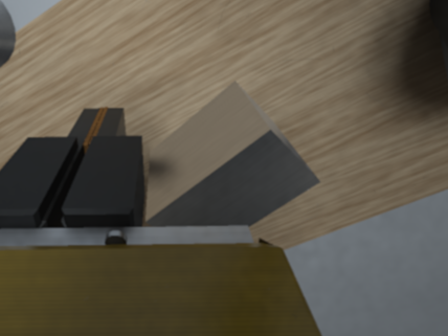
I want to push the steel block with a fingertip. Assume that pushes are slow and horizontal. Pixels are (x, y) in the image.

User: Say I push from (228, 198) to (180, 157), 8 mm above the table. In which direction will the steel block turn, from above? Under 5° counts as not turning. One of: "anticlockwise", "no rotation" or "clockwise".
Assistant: clockwise
